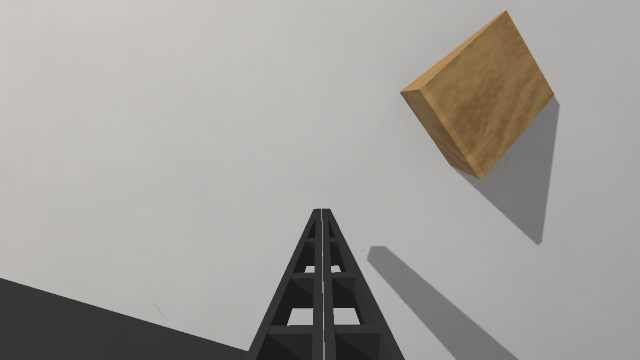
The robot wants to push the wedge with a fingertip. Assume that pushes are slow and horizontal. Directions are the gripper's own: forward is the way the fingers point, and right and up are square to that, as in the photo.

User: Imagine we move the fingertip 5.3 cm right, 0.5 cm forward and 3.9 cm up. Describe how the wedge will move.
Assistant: It slides along with almost no turn.
